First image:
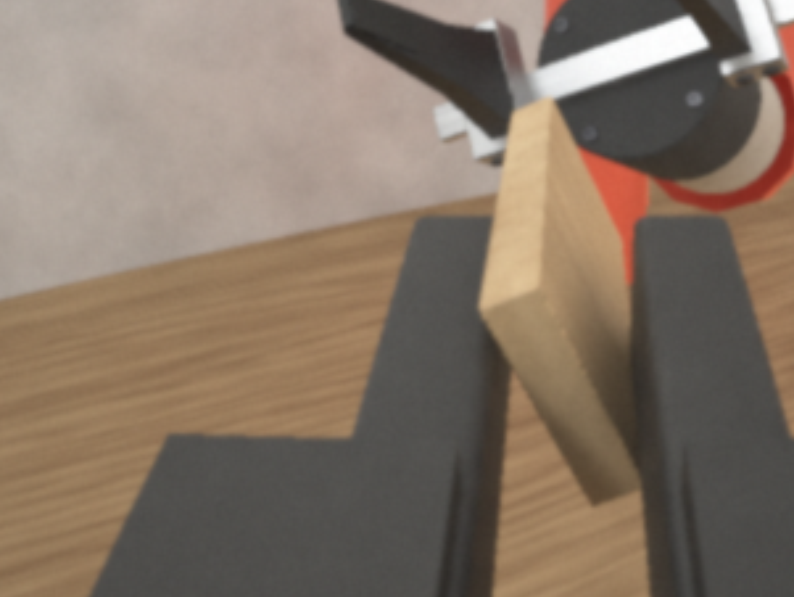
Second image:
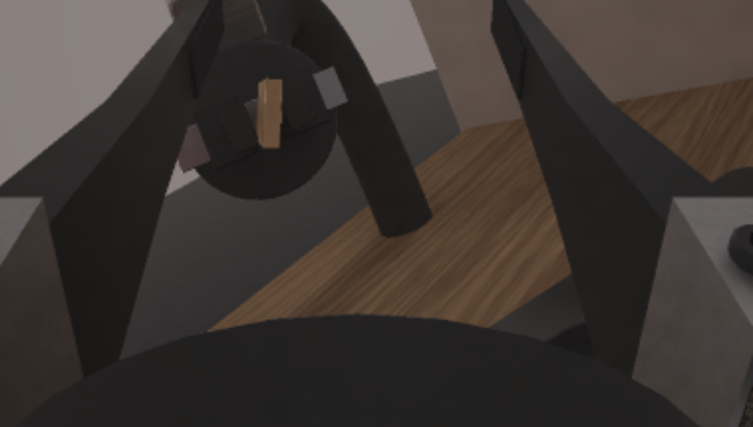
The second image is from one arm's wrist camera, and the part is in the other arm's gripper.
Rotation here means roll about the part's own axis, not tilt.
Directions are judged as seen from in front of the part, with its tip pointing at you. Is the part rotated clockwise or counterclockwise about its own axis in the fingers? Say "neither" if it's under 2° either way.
Clockwise
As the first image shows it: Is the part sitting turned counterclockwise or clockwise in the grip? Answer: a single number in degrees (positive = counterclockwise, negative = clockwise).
+25
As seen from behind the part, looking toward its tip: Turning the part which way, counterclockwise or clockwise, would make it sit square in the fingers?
Clockwise
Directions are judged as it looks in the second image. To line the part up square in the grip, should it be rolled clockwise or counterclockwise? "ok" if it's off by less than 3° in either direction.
Counterclockwise
